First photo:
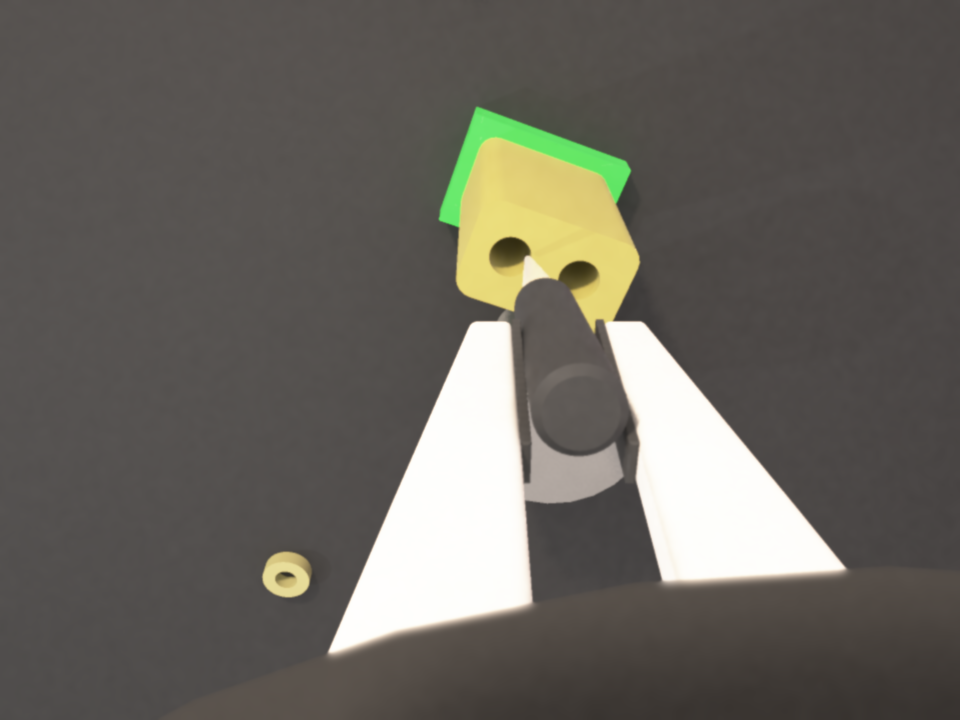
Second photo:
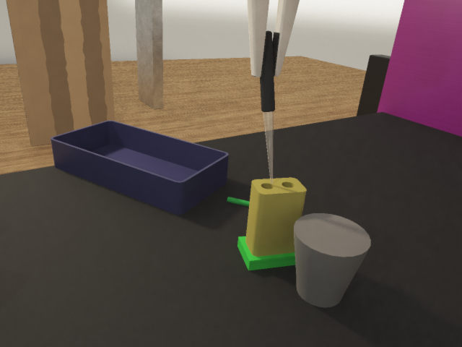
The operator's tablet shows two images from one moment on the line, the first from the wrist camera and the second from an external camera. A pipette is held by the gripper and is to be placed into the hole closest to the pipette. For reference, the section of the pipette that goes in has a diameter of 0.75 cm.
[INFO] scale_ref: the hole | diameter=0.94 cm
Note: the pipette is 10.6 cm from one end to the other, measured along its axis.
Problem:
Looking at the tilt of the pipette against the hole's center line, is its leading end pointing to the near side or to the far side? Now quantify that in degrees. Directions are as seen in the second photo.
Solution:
near side, 10 degrees

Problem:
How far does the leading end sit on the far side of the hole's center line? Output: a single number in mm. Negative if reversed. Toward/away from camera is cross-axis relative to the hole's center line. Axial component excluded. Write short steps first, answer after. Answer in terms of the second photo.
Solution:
The second photo: leading end at (271, 183), hole at (267, 186)
The first photo: leading end at (528, 259), hole at (510, 256)
Let g be the gap along the axis, d the offset away from the second photo's camera, and s the offset to the right in the second photo
s ≈ 2.9 mm
In the second photo it looks 2.2 mm out along the axis: 0.89 g + 0.45 d = 2.2
In the first photo it looks 0.8 mm out along the axis: 0.37 g - 0.61 d + 0.7 s = 0.8
Solving: g = 1.1 mm, d = 2.7 mm
Answer: 2.7
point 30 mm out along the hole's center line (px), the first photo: (515, 315)
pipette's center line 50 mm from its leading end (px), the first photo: (543, 303)
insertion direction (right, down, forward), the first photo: [0.00, -0.48, 0.88]
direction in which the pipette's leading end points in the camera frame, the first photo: [0.01, -0.26, 0.97]
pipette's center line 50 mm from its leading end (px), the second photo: (268, 115)
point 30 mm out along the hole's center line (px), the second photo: (272, 148)
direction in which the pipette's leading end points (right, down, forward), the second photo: [0.07, 0.97, 0.25]
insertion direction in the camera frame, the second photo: [-0.07, 0.90, 0.43]
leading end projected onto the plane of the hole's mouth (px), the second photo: (271, 184)
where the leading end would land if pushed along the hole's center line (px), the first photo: (527, 257)

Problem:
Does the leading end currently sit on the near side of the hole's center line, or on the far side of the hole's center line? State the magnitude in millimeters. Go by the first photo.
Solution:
far side, 0.5 mm
